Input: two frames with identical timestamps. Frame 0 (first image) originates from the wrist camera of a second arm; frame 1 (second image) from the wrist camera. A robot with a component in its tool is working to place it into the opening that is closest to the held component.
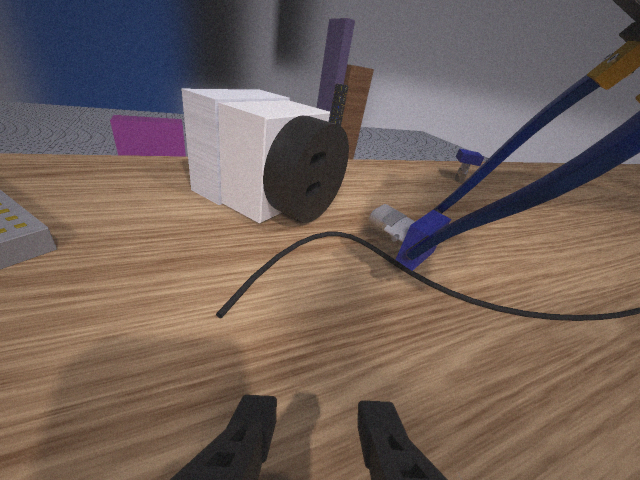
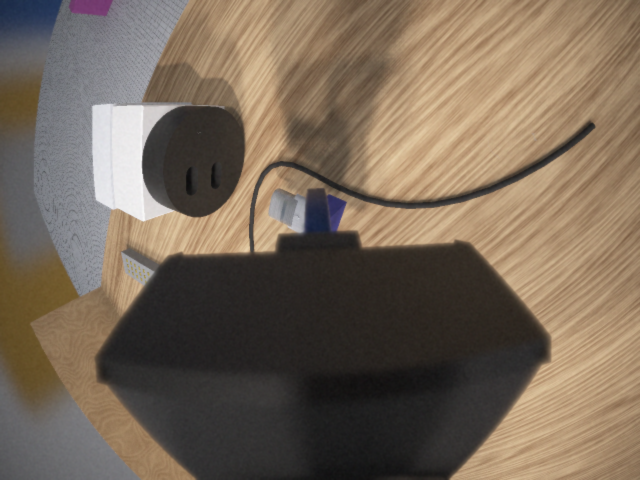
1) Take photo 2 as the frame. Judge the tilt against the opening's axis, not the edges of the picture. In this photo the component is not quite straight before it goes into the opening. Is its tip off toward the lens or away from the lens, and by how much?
Toward the lens, 7°
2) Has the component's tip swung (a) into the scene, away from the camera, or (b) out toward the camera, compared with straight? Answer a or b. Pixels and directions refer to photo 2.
b
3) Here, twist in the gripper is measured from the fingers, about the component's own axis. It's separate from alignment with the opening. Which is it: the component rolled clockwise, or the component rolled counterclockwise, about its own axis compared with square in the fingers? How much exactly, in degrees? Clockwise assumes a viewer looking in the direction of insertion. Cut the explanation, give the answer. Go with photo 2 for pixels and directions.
0 deg
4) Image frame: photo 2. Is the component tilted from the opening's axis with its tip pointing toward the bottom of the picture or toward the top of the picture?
up
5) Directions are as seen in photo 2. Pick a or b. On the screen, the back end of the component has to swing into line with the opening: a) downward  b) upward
b
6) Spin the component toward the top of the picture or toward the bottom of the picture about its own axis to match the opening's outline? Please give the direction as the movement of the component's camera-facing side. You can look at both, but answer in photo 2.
up
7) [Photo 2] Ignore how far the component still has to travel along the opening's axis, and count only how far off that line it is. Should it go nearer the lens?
No
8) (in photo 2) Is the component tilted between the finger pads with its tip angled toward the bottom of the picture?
no
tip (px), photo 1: (377, 212)
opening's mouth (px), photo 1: (313, 189)
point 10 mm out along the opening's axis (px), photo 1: (323, 193)
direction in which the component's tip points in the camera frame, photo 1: [-0.69, -0.53, 0.50]
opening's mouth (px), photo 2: (216, 175)
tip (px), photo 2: (274, 202)
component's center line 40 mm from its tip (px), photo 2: (328, 227)
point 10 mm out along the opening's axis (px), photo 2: (225, 177)
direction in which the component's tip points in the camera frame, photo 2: [-0.88, -0.43, 0.21]
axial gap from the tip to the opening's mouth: 59 mm
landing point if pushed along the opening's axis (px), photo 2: (210, 184)
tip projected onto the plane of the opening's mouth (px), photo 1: (310, 184)
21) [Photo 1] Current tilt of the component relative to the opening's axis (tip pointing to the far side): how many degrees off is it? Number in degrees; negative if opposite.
7
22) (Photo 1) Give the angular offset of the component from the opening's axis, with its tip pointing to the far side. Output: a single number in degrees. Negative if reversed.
7
